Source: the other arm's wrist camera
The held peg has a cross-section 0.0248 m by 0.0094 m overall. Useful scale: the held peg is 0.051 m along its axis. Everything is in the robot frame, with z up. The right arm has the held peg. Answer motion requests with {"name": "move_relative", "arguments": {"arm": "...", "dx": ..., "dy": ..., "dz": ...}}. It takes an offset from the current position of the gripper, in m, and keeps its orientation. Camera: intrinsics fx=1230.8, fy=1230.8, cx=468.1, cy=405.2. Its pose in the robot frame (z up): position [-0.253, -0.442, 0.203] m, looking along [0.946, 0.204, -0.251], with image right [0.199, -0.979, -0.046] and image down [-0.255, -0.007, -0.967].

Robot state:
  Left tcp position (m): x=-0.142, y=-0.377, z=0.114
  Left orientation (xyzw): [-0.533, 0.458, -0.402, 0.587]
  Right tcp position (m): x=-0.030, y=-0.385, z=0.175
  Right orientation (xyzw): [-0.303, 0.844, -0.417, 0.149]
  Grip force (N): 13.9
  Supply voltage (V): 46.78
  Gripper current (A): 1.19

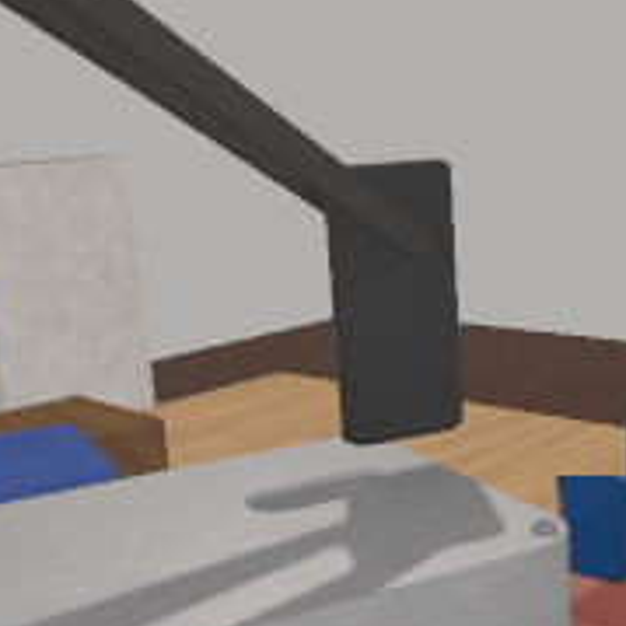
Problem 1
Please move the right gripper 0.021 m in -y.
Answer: {"name": "move_relative", "arguments": {"arm": "right", "dx": 0.000, "dy": -0.021, "dz": 0.000}}
